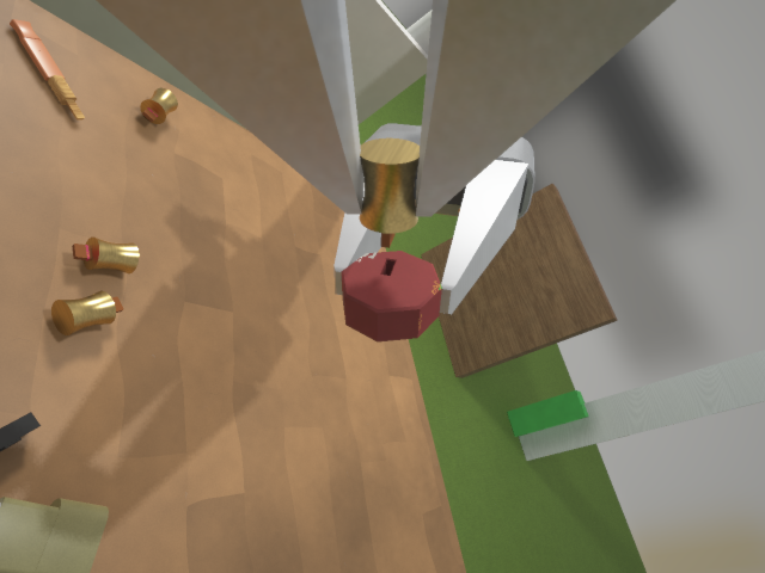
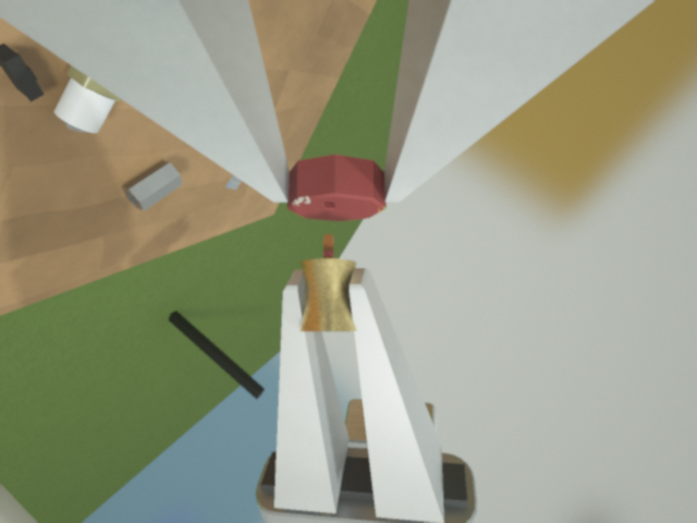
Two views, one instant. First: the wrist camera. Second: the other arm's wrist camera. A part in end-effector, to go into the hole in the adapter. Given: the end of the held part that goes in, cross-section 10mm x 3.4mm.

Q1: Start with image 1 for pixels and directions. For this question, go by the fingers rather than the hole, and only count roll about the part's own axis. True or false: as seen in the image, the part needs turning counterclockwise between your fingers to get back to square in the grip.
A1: True
